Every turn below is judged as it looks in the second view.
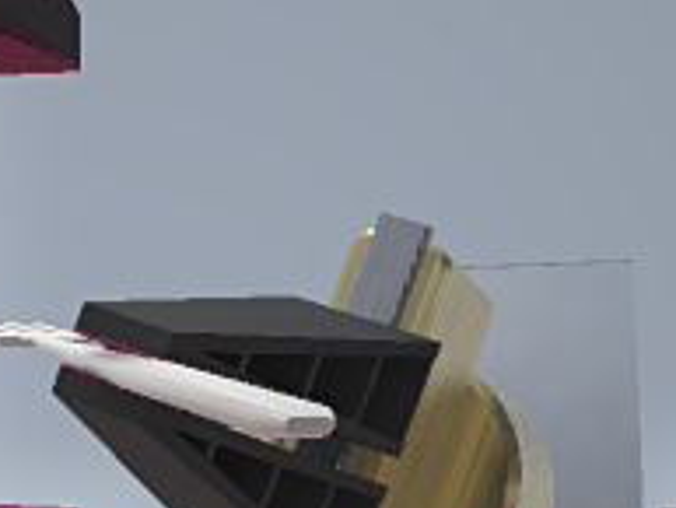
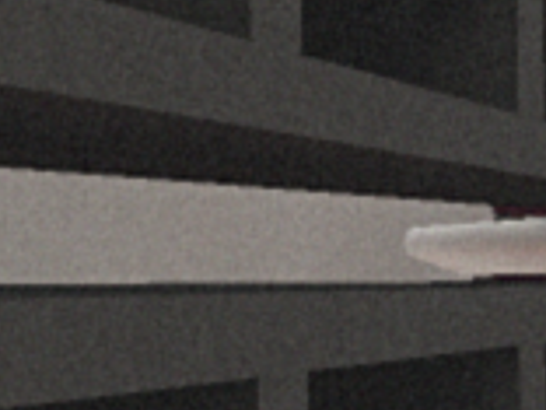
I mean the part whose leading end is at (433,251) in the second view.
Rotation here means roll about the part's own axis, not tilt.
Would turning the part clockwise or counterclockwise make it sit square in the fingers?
counterclockwise
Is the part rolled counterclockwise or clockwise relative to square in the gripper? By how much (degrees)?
19 deg clockwise
